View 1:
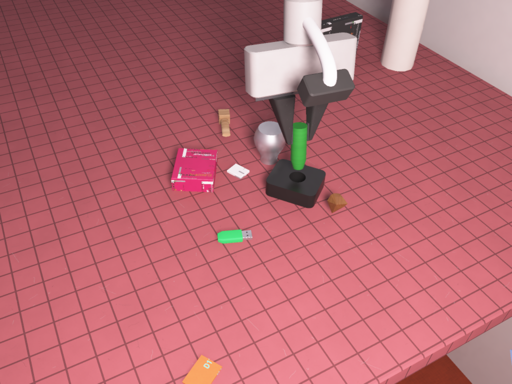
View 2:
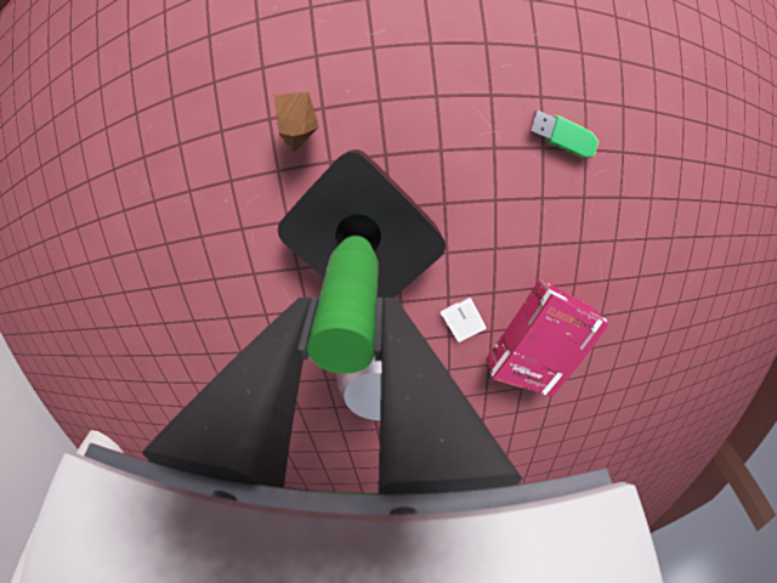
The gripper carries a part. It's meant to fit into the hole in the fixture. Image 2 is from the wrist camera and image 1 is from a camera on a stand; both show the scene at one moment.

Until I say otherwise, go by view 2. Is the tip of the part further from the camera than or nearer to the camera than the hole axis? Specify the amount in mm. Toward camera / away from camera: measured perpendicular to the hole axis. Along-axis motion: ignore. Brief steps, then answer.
View 2: tip at [355, 250], hole at [358, 236]
View 1: tip at [298, 167], hole at [297, 176]
Let g be the gap along the axis, d the offset away from view 2's camera, and s the offset to the right in view 2
s ≈ 0.4 mm
In view 2 it looks 6.0 mm out along the axis: 0.32 g + 0.95 d = 6.0
In view 1 it looks 12.7 mm out along the axis: 0.77 g + 0.62 d - 0.18 s = 12.7
Solving: g = 15.8 mm, d = 1.0 mm
Answer: 1.0 mm further

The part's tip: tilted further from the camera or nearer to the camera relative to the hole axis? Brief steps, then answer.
Tip at [355, 250]
50 mm back along its center line: [344, 329]
If it were straight, that would be at [343, 307]
The difference has a component of 22.6 px further from the camera
At about 2.68 px/mm, that's 22.6 / 2.68 = 8.4 mm
Its back end leans asin(8.4 / 50) = 10° that way, so its tip points nearer to the camera
Answer: nearer
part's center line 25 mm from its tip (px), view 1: [298, 150]
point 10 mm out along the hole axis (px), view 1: [298, 171]
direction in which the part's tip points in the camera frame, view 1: [0.02, 0.84, 0.54]
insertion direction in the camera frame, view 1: [-0.03, 0.74, 0.67]
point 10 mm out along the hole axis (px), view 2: [356, 243]
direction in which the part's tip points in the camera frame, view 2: [0.00, -0.61, 0.80]
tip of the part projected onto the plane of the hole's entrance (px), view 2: [358, 238]
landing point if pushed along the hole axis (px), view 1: [297, 176]
